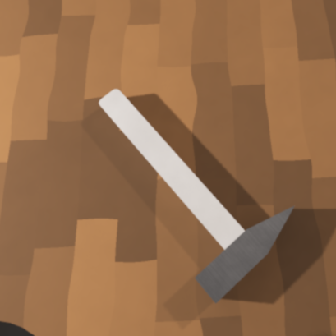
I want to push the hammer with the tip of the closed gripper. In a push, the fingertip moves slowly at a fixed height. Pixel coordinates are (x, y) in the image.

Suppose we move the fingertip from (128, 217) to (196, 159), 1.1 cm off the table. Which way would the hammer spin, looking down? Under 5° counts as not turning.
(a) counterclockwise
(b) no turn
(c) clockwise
c
